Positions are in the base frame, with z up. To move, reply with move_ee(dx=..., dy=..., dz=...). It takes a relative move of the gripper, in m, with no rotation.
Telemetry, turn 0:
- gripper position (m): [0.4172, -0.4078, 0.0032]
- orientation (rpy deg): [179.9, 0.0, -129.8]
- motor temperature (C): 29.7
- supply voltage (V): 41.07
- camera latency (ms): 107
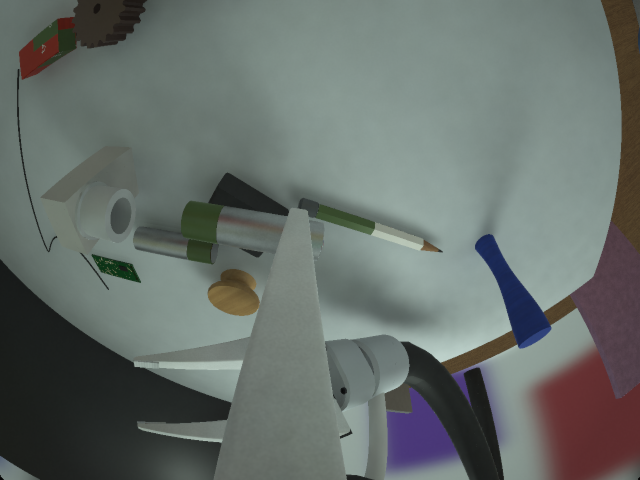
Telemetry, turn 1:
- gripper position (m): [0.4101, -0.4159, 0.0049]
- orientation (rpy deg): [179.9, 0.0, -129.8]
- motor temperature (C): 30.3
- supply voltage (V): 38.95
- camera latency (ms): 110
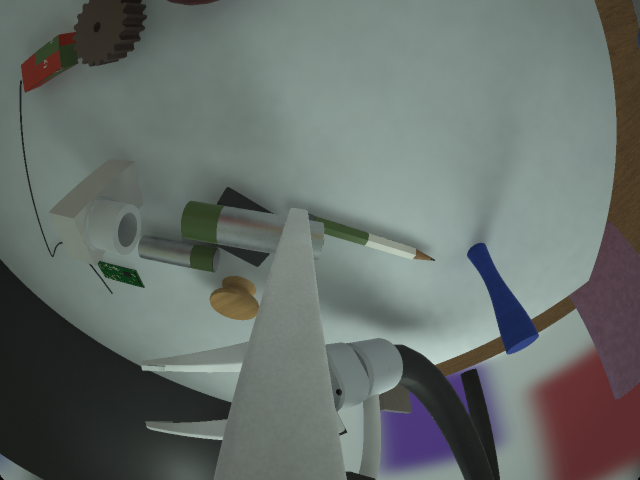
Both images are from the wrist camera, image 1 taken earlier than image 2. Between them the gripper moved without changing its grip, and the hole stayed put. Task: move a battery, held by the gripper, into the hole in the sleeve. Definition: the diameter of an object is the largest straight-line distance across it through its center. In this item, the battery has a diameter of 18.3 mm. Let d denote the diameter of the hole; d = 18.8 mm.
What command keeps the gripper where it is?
move_ee(dx=0.0000, dy=0.0000, dz=0.0000)
